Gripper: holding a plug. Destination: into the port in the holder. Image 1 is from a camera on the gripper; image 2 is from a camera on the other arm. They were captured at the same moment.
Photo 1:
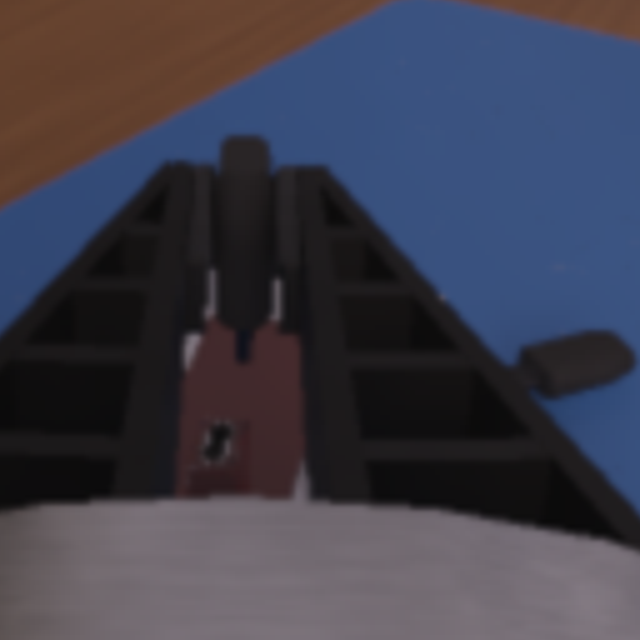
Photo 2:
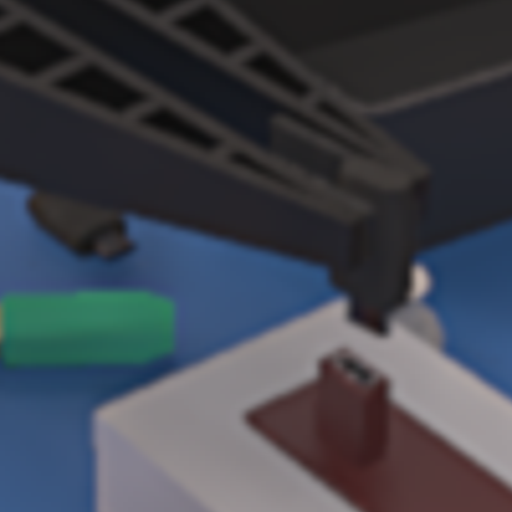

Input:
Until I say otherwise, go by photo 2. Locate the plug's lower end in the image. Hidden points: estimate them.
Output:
[368, 327]

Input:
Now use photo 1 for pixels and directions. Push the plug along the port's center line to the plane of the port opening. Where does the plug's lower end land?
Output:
[244, 421]

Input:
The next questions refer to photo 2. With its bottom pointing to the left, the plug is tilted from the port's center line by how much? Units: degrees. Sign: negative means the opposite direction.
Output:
0

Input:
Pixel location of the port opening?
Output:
[354, 368]

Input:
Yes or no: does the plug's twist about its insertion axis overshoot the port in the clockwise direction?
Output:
No

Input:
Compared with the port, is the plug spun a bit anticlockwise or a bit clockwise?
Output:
anticlockwise

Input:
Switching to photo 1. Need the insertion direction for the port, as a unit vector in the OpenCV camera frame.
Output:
[-0.06, 0.92, 0.39]

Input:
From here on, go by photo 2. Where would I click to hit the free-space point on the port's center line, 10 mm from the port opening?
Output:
[357, 318]

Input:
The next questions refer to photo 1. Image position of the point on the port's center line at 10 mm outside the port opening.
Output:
[216, 382]

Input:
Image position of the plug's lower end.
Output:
[244, 347]

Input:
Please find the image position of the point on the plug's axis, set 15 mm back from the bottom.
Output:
[244, 249]

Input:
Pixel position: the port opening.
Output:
[217, 442]

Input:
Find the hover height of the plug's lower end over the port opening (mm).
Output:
12.3

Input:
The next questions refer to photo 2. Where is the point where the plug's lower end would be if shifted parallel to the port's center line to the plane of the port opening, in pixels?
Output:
[364, 389]

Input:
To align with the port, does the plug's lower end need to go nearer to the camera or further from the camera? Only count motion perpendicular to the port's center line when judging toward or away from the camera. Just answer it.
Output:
Further

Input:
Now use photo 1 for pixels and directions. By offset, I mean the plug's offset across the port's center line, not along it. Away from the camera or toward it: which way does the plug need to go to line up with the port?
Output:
toward

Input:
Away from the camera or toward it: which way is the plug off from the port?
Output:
away
